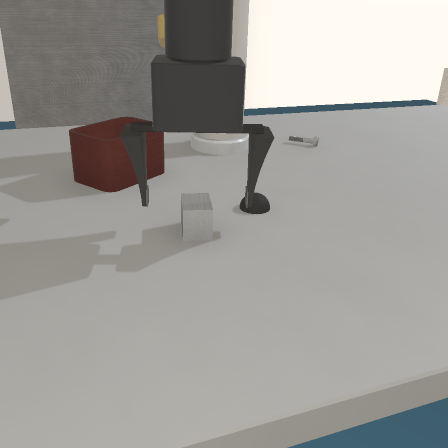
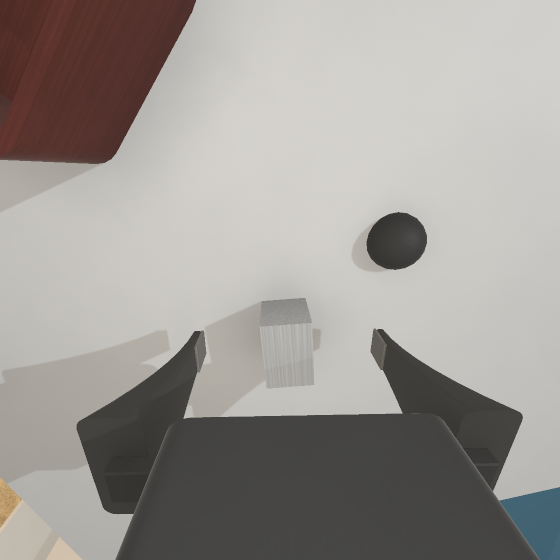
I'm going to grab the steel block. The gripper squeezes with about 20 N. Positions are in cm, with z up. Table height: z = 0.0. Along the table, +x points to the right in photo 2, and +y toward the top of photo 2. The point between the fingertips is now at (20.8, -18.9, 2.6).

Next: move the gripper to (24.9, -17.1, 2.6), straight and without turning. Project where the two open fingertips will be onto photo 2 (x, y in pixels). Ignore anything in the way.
(278, 313) and (448, 312)

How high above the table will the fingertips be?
2.6 cm

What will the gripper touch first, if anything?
The steel block
